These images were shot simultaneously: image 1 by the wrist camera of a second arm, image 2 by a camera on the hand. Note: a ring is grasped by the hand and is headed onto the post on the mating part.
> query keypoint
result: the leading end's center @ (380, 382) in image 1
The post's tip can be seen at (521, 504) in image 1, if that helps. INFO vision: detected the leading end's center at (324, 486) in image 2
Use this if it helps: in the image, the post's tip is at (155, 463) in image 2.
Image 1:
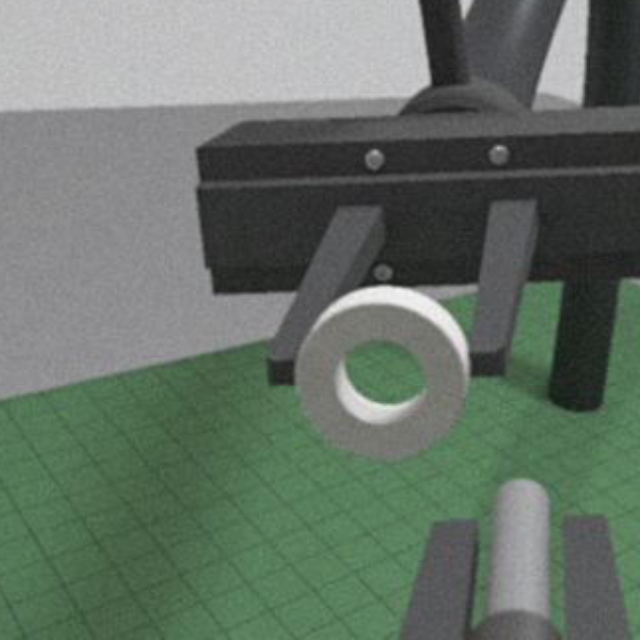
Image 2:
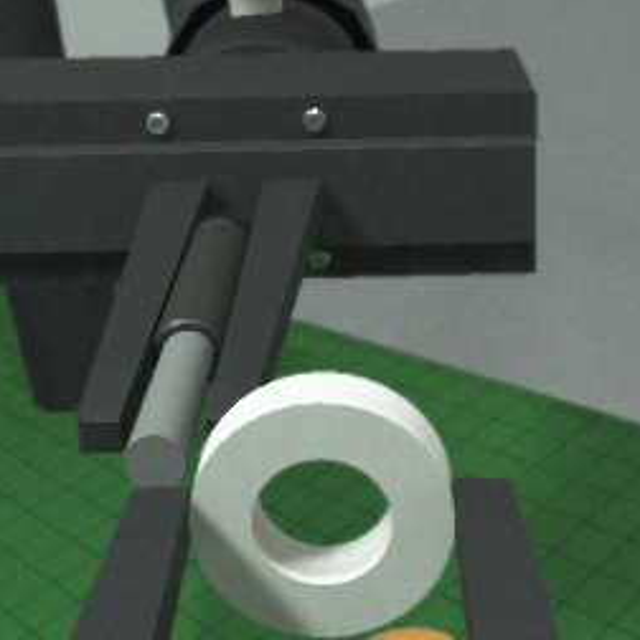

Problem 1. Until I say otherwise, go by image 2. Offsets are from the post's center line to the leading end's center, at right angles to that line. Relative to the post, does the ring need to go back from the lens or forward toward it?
Back from the lens, 15 mm.
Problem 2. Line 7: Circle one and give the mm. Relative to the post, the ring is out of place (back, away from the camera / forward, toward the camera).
Forward, toward the camera, 15 mm
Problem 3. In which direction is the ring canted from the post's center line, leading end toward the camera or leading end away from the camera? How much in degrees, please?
0°
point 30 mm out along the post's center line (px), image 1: (525, 409)
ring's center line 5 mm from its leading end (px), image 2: (322, 513)
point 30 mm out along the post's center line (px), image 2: (106, 618)
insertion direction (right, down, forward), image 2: [-0.01, -0.22, 0.98]
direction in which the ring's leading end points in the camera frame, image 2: [0.00, -0.22, 0.98]
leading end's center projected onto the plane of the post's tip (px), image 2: (331, 390)
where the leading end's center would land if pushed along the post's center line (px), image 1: (355, 448)
